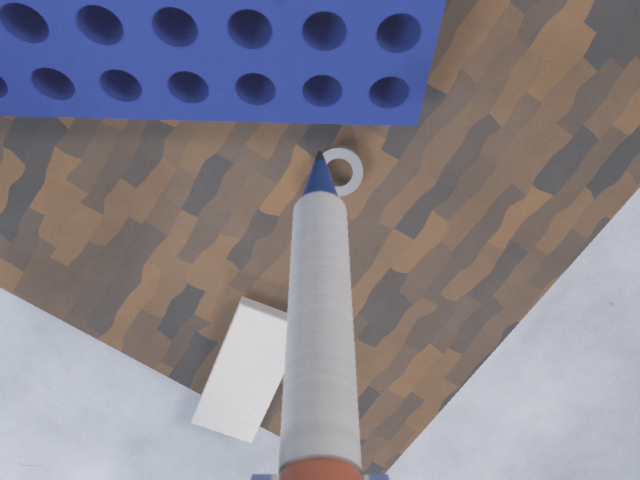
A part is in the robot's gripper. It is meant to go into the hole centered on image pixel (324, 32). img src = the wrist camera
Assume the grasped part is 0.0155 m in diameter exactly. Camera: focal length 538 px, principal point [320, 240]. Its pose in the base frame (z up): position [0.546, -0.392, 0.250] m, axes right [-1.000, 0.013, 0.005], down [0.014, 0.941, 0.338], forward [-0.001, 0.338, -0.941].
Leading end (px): [320, 152]
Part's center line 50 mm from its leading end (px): [320, 256]
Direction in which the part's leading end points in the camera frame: [0.00, -0.67, 0.74]
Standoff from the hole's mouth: 44 mm
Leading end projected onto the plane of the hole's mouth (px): [321, 68]
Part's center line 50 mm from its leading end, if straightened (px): [318, 281]
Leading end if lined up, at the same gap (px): [323, 118]
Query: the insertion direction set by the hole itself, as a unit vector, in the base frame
[-0.02, -0.58, -0.82]
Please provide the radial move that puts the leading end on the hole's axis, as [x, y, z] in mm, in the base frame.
[-1.3, -12.3, 8.8]
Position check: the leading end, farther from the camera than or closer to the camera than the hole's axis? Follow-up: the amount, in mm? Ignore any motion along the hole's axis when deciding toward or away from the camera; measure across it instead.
Farther, 15 mm
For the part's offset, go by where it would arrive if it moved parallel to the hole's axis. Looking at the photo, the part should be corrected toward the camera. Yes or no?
Yes
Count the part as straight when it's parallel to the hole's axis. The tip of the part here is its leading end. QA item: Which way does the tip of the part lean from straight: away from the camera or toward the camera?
The tip leans 13° away from the camera.
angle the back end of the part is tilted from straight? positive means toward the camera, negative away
+13°
